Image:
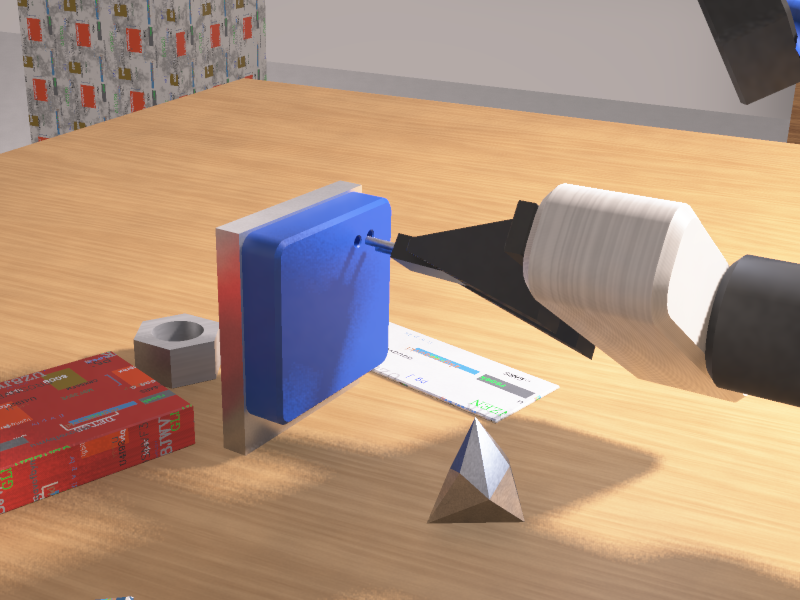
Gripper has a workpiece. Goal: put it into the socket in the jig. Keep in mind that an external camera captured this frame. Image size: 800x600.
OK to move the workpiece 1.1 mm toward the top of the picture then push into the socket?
Not yet. Turn the workpiece 33.4° anticlockwise, as seen from its tail end. Then make that move, and push it straight in.
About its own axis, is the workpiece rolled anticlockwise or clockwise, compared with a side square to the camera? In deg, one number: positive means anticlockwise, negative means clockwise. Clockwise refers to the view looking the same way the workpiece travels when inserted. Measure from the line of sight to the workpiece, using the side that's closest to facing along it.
-10.0
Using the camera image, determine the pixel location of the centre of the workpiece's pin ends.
(372, 243)
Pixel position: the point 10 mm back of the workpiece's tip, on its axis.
(395, 249)
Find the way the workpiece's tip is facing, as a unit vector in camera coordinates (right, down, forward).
[-0.84, -0.24, 0.48]
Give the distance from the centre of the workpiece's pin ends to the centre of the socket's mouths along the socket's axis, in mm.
4.0 mm
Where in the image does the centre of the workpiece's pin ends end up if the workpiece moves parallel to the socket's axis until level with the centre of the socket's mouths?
(363, 241)
